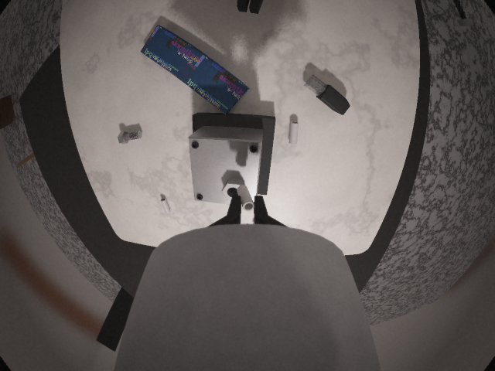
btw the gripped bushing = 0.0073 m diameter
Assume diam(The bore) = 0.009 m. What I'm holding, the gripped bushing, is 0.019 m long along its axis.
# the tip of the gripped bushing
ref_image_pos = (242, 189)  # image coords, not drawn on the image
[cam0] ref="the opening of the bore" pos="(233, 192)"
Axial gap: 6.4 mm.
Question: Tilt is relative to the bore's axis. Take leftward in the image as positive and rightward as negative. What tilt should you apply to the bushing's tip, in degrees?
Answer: -17.5°
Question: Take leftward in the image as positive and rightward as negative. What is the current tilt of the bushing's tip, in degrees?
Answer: 17.5°
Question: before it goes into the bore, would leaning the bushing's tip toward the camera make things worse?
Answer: no
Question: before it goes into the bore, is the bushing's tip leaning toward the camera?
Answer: no
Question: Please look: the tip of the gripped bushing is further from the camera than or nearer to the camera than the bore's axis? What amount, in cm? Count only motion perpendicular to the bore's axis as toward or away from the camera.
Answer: Nearer, 0.87 cm
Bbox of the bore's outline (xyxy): [227, 187, 239, 197]
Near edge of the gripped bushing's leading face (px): (243, 185)
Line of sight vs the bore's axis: 35.1°
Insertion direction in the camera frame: [0.10, -0.52, 0.85]
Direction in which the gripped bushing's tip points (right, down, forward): [-0.22, -0.50, 0.84]
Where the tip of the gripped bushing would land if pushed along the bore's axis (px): (243, 184)
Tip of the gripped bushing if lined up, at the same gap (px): (231, 197)
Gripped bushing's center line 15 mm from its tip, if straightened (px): (239, 202)
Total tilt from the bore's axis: 18.2°
